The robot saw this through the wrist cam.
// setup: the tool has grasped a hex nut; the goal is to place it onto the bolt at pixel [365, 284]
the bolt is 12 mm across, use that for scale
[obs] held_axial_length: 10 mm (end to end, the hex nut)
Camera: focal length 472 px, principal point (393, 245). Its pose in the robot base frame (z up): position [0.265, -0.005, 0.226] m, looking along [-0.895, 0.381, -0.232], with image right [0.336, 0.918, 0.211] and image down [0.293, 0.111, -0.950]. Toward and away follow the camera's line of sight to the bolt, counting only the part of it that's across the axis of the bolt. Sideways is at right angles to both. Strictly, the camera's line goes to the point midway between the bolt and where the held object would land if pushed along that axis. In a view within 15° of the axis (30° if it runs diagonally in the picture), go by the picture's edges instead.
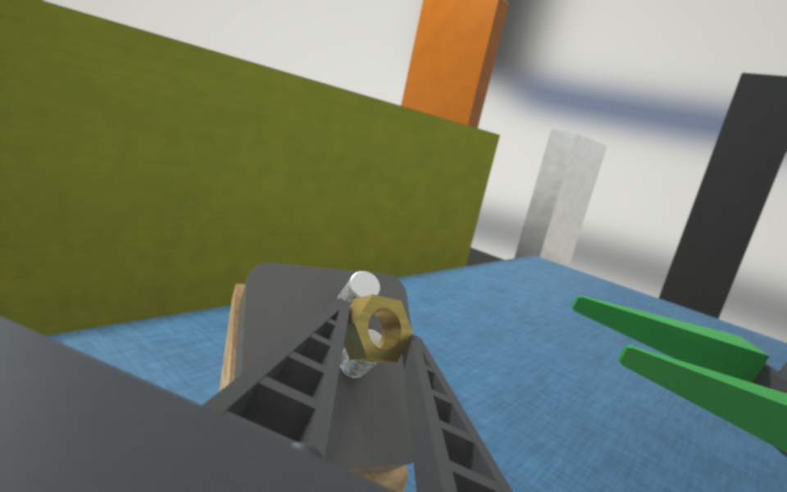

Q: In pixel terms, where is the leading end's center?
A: (366, 330)

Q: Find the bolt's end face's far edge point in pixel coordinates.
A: (374, 275)

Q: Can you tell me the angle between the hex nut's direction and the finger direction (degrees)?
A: 43°

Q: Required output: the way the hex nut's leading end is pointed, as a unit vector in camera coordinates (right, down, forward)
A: [-0.60, 0.21, 0.77]

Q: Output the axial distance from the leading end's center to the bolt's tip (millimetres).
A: 9 mm

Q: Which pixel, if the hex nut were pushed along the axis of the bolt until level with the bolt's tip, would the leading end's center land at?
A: (357, 340)

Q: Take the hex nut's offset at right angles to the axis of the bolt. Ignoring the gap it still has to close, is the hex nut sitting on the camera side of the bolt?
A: Yes

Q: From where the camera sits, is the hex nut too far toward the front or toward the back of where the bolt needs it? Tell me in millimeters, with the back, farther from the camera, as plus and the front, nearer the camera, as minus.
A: -19 mm

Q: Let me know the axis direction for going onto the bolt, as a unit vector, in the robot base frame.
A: [-0.67, 0.00, -0.74]

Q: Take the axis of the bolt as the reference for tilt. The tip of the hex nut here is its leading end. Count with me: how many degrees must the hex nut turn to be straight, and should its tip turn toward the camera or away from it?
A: 4 degrees, toward the camera.

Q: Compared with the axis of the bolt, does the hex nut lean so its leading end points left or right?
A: left

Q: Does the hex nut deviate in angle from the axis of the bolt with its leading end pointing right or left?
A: left

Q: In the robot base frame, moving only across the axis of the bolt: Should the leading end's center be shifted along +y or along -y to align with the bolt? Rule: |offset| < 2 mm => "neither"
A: +y

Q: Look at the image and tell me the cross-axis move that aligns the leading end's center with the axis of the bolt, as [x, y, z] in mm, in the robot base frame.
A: [-15.8, 4.6, 14.2]
